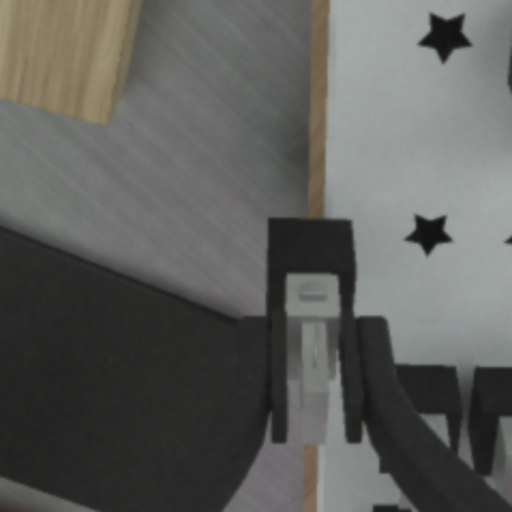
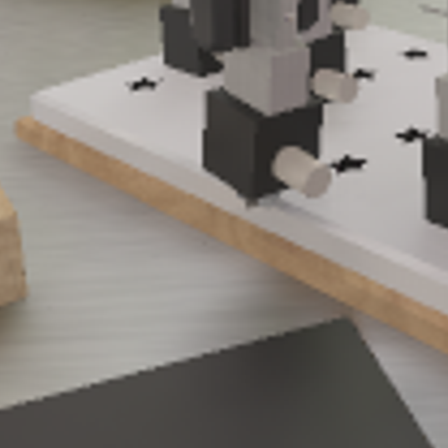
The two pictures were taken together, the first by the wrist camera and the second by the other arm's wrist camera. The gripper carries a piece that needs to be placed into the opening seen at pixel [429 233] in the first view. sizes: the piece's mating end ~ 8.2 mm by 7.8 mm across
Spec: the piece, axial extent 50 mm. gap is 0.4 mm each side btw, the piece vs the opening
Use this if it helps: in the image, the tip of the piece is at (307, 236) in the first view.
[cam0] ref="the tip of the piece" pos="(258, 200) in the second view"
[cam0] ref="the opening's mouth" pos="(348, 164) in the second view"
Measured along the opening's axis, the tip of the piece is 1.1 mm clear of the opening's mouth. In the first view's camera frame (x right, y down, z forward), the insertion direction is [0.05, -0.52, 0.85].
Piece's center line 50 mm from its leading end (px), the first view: (314, 418)
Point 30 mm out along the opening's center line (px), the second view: (339, 26)
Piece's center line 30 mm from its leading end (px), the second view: (267, 56)
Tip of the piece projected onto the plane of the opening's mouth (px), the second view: (258, 205)
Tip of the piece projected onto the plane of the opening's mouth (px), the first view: (307, 233)
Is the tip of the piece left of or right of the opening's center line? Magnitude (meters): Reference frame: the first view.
Left, 0.023 m
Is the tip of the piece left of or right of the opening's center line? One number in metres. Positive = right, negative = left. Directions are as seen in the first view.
-0.023
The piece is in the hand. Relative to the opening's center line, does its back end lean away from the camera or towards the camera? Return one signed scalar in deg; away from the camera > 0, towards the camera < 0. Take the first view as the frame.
8
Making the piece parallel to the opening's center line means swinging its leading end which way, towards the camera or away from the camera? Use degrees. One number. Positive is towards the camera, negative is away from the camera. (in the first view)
-8
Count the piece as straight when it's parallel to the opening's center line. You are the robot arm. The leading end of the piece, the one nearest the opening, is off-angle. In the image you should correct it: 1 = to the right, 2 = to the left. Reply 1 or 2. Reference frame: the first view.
1
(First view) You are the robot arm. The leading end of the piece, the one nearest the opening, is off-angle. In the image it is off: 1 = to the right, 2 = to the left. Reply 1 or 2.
2
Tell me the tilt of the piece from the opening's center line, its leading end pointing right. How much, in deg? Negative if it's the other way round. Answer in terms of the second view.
-7
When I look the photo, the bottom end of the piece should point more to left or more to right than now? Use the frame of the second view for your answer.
right
